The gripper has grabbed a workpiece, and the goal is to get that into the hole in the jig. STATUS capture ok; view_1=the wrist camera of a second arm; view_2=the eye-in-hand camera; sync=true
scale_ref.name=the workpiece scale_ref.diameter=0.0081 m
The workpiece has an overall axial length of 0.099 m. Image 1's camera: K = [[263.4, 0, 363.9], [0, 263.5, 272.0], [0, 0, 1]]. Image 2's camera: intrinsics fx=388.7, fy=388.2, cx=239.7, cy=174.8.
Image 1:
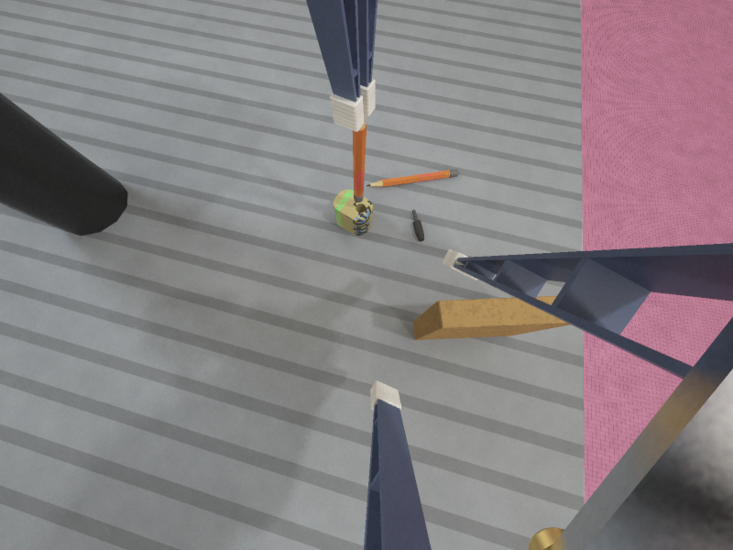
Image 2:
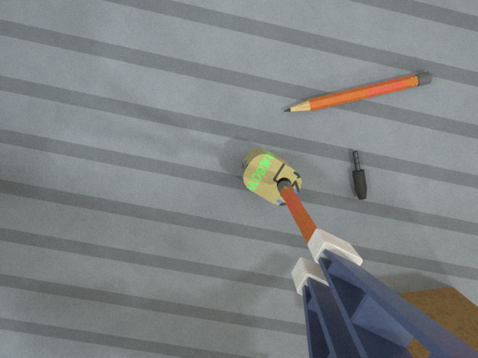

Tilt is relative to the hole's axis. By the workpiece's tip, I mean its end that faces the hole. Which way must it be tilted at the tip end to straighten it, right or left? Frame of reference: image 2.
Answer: right
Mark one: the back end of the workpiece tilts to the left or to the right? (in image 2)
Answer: right
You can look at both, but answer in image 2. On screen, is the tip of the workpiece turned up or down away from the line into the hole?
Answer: up
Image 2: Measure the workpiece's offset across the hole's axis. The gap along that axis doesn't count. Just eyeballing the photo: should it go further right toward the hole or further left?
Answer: It should go further right.
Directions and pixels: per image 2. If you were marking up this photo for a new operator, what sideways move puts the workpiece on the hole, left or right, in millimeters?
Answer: Right, 2 mm
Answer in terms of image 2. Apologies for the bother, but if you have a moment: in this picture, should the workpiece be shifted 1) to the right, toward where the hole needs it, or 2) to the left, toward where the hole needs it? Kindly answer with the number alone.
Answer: 1
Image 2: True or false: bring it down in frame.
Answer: True
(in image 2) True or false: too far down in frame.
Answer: False
